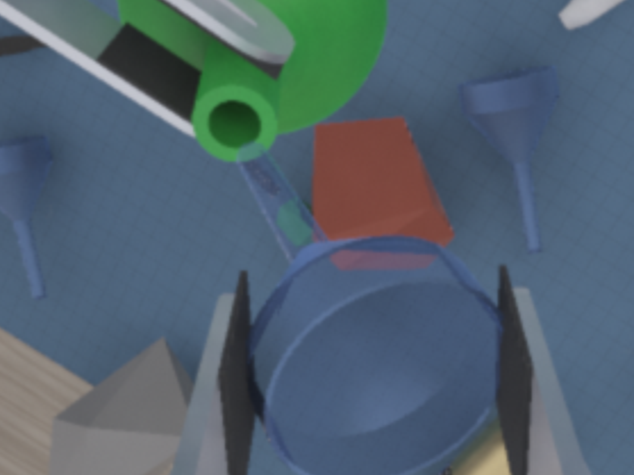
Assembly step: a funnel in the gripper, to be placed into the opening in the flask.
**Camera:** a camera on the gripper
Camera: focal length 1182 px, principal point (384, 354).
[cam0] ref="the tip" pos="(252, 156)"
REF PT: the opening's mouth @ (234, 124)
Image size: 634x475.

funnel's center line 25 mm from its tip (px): (297, 231)
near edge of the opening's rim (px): (238, 100)
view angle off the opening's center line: 28°
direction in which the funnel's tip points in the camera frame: [-0.37, -0.59, 0.72]
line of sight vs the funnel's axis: 33°
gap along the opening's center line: 11.7 mm
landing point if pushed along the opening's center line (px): (256, 124)
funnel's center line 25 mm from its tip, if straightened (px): (241, 235)
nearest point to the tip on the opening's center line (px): (229, 156)
